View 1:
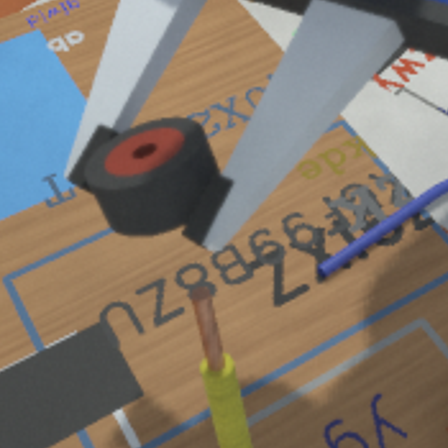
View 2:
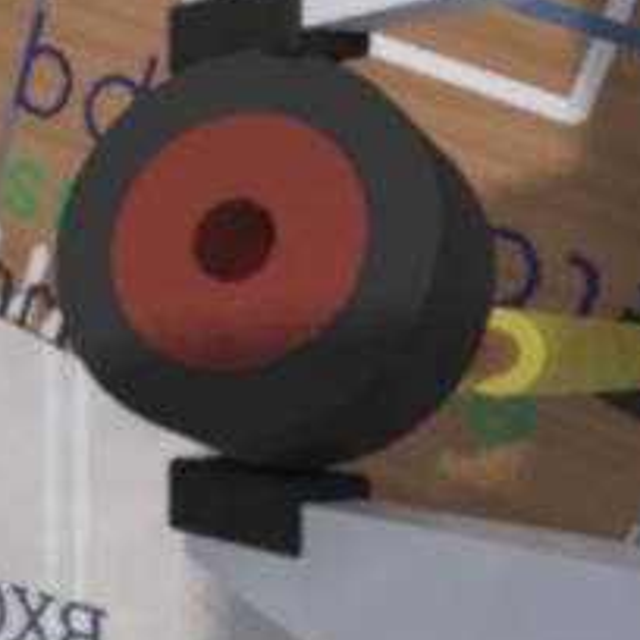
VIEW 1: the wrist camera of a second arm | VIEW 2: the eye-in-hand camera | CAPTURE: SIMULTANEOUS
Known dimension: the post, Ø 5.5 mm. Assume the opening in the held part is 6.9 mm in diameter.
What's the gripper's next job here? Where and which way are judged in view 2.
Swing the held part's tail end 12° toward the bottom of the picture, pivoting on its leading end. Move the held part 4.8 mm toward the bottom of the picture. Then push it straight on.
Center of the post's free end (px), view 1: [200, 293]
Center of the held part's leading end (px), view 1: [166, 200]
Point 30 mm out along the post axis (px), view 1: [181, 213]
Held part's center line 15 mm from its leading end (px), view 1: [145, 152]
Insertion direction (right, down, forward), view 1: [0.08, 0.78, 0.62]
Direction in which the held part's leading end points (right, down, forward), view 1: [0.26, 0.81, 0.52]
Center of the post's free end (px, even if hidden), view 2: [417, 349]
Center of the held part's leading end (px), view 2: [305, 288]
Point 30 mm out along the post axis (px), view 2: [313, 345]
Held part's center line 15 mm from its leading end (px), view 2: [236, 241]
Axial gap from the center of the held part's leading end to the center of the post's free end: 32.4 mm
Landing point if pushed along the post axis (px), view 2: [418, 301]
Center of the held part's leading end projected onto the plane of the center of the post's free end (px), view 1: [187, 287]
